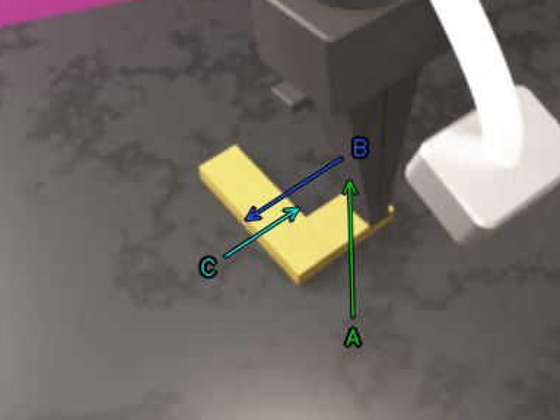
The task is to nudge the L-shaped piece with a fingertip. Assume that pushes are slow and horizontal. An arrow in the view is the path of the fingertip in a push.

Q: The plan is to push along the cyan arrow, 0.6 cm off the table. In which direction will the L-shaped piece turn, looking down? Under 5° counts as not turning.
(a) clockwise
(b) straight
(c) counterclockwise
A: b
